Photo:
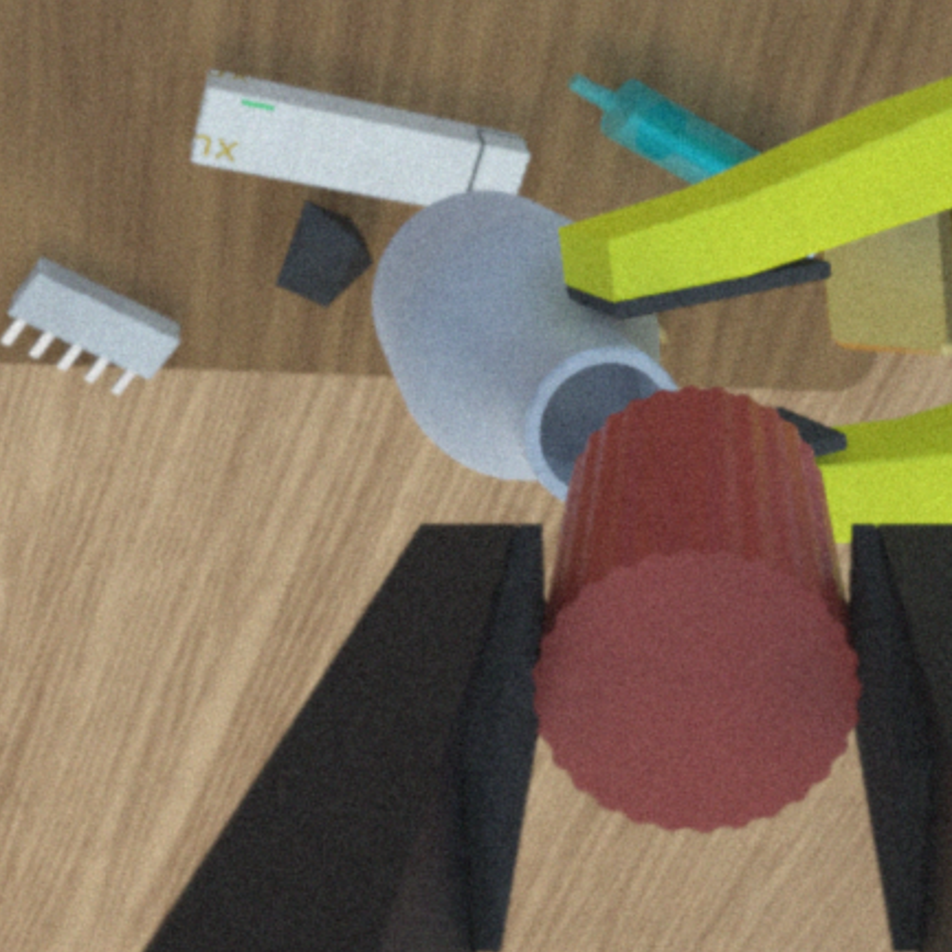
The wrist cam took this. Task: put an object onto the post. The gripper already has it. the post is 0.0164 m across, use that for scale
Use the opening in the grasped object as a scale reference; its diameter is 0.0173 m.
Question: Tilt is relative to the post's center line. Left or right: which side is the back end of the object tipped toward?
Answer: Left

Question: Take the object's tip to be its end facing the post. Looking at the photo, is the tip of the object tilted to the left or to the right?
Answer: To the right.

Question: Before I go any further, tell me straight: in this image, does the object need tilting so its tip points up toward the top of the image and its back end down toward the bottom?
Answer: No

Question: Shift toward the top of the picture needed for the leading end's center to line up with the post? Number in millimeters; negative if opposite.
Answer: 0
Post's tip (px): [606, 429]
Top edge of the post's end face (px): [606, 348]
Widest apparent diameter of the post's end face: 168 px
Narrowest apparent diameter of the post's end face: 155 px
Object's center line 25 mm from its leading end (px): [696, 693]
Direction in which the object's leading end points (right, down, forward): [0.00, -0.28, 0.96]
